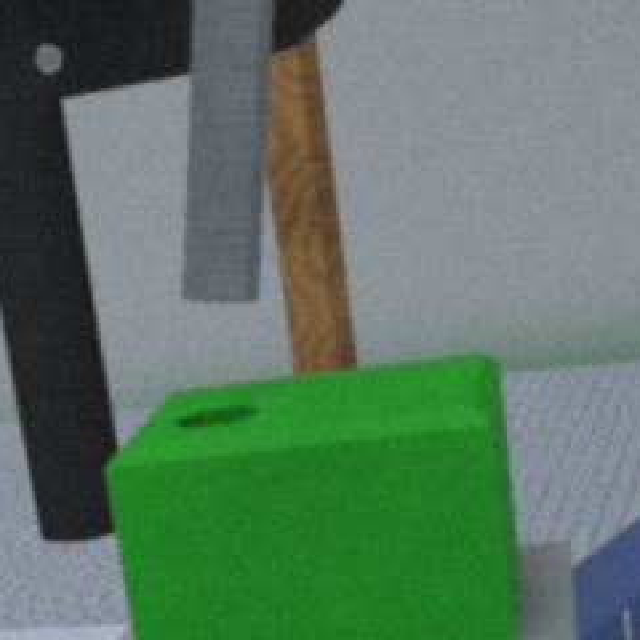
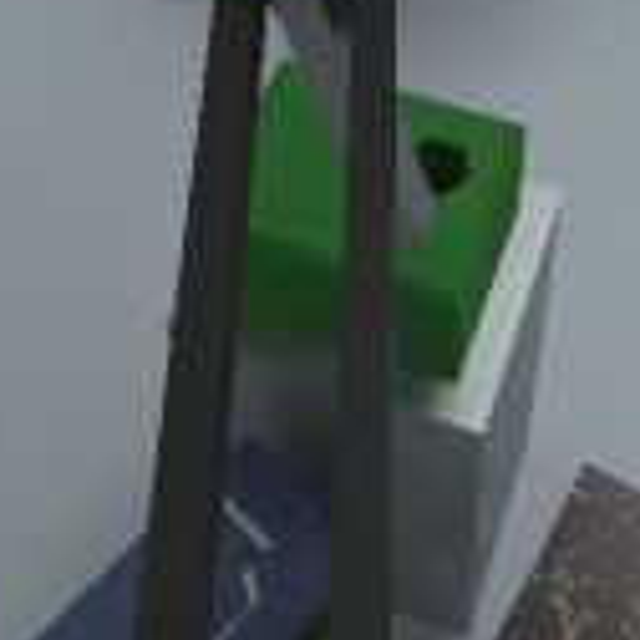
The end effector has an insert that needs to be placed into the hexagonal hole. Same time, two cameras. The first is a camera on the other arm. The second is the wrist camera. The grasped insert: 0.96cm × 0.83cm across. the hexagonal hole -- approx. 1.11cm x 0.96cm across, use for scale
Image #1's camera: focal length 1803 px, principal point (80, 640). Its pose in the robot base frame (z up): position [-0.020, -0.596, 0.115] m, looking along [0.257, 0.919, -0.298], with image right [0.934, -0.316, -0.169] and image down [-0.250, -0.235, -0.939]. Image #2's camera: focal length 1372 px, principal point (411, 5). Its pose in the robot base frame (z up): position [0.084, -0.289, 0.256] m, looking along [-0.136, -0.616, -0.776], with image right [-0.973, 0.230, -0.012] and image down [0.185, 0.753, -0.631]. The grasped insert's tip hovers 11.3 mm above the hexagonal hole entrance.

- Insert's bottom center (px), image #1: (220, 300)
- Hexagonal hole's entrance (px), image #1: (217, 416)
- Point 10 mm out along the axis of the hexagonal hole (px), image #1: (204, 332)
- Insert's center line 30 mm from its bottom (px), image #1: (231, 44)
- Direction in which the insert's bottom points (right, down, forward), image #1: [-0.02, 0.96, 0.26]
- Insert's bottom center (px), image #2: (404, 214)
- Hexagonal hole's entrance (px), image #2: (436, 166)
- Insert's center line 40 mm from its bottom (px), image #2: (334, 53)
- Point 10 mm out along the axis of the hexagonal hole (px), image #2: (436, 130)
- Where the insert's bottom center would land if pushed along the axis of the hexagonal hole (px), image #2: (405, 253)
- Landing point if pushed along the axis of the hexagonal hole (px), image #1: (233, 389)

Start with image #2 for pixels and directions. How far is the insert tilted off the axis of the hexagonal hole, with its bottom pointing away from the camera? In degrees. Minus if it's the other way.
1

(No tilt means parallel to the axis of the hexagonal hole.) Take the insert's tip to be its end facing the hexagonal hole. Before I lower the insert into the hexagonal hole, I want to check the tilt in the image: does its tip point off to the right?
Yes

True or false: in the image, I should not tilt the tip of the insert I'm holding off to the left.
False

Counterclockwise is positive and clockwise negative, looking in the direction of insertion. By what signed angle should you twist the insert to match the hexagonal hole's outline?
-20°

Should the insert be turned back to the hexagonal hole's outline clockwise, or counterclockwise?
clockwise

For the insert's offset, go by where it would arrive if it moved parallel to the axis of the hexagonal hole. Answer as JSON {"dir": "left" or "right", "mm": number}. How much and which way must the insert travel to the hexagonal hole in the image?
{"dir": "right", "mm": 4.8}

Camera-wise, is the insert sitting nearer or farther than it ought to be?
nearer

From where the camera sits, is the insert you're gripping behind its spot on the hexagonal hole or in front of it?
In front

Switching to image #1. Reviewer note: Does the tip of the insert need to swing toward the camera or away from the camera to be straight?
The tip needs to swing 3° away from the camera.

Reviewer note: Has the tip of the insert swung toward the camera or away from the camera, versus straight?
The tip has swung 3° toward the camera.

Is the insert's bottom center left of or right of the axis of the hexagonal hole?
Right

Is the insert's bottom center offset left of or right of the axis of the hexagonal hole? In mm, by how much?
Right, 2.5 mm
